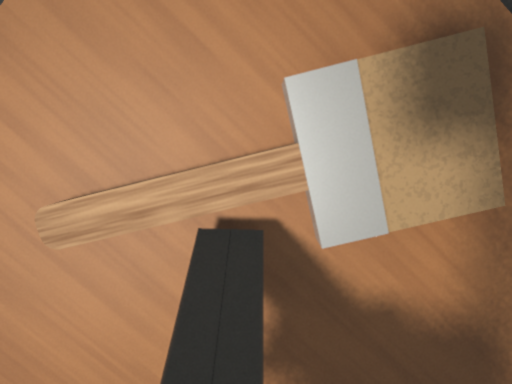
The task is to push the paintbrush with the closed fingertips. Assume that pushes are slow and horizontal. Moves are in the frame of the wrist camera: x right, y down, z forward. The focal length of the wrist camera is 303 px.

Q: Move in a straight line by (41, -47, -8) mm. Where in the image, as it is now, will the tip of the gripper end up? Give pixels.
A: (339, 118)

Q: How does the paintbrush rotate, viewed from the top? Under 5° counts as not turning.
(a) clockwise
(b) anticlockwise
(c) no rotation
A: a

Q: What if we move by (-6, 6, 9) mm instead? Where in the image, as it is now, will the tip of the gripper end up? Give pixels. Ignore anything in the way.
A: (219, 250)

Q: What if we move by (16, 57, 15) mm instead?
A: (269, 361)
